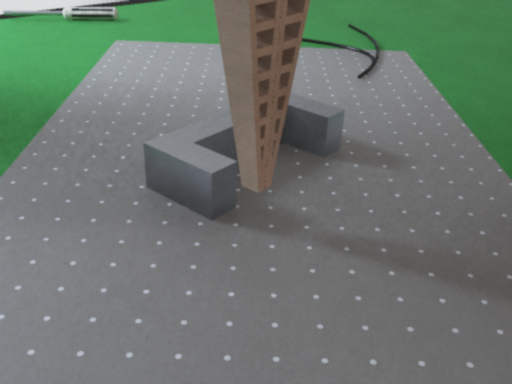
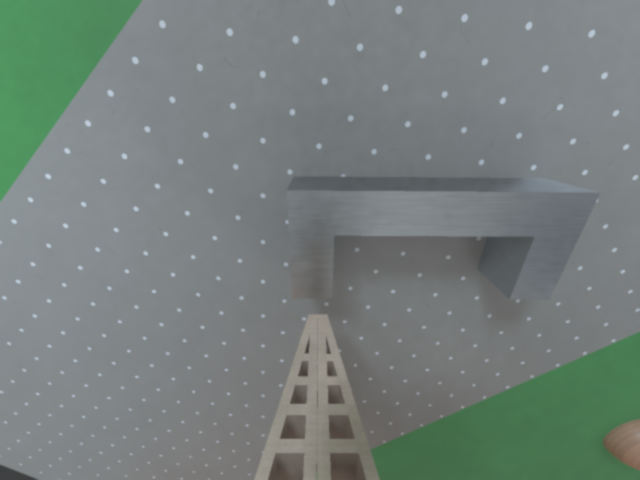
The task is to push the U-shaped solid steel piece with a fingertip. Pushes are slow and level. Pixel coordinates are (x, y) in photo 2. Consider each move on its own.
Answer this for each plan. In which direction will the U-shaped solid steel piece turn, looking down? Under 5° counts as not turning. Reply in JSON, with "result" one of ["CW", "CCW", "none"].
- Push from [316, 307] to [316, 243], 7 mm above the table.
{"result": "CW"}
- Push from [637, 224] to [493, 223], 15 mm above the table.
{"result": "none"}
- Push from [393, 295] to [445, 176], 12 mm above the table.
{"result": "none"}
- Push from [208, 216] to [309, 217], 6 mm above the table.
{"result": "none"}
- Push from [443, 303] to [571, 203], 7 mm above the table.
{"result": "CCW"}
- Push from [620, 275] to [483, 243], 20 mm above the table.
{"result": "none"}
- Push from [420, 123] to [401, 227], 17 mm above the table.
{"result": "CCW"}
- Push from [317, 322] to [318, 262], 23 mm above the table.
{"result": "CW"}
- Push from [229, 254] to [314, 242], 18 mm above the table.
{"result": "none"}
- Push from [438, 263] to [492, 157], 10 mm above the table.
{"result": "CCW"}
